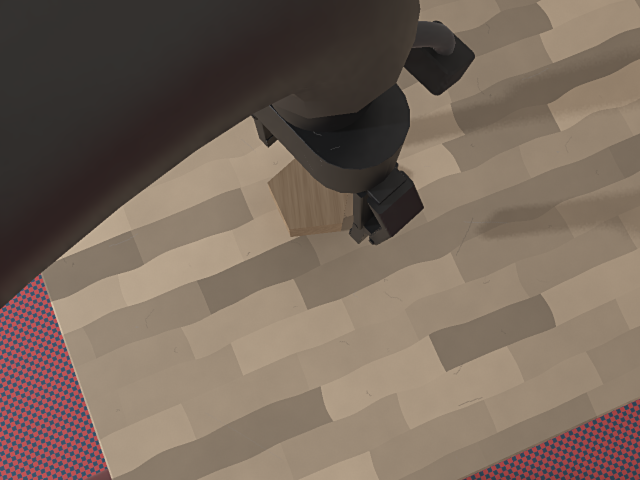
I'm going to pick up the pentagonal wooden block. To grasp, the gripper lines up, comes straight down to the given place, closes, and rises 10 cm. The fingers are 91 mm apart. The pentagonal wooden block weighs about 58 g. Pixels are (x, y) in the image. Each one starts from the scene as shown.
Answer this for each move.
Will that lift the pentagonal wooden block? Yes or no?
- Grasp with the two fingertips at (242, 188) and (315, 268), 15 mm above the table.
No
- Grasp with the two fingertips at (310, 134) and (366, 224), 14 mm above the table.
No
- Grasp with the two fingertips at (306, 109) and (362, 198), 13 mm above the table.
No
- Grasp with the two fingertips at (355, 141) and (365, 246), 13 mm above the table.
No
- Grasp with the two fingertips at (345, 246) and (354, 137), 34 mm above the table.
No
